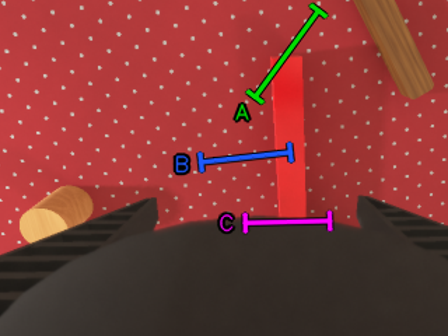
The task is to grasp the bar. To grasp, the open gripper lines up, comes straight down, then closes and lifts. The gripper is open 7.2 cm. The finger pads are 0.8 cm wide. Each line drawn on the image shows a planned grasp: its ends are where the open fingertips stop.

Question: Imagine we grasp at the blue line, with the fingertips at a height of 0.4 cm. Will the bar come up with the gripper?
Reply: No.
